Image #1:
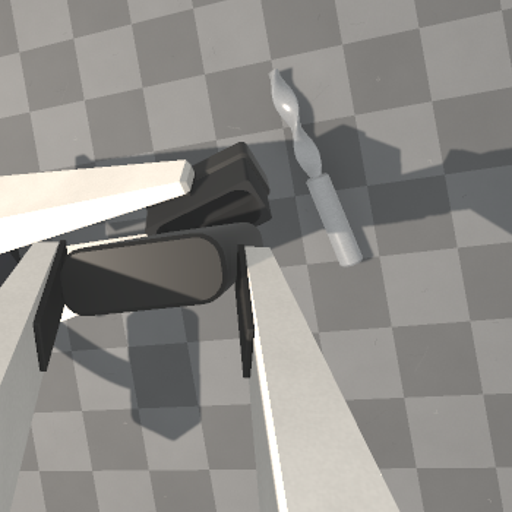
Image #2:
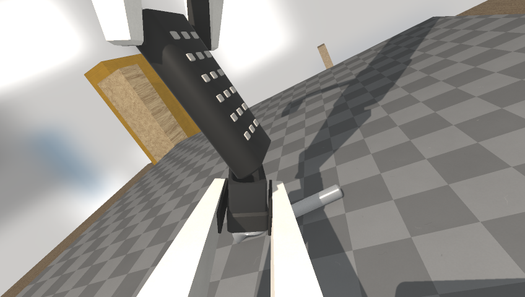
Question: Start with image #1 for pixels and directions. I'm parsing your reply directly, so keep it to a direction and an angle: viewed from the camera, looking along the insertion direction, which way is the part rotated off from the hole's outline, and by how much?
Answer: clockwise 19°
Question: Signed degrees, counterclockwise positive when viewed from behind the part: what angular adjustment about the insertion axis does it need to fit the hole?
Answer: +19
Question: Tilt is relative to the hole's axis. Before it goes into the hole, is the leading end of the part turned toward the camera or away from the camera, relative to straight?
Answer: away
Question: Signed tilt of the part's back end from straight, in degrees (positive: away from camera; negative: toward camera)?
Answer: -33°
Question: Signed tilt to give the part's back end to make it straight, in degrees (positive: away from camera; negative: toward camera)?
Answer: +33°
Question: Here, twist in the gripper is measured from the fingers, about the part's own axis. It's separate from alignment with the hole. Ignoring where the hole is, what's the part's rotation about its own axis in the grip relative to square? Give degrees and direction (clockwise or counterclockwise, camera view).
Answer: 9° counterclockwise
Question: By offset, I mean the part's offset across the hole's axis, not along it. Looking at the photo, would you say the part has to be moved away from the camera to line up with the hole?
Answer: No
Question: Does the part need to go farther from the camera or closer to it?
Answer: Closer to the camera, by 7.2 mm.
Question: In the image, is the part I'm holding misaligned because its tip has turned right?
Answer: Yes
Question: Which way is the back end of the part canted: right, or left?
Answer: It's canted left.
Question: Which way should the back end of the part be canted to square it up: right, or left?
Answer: It should be canted right.
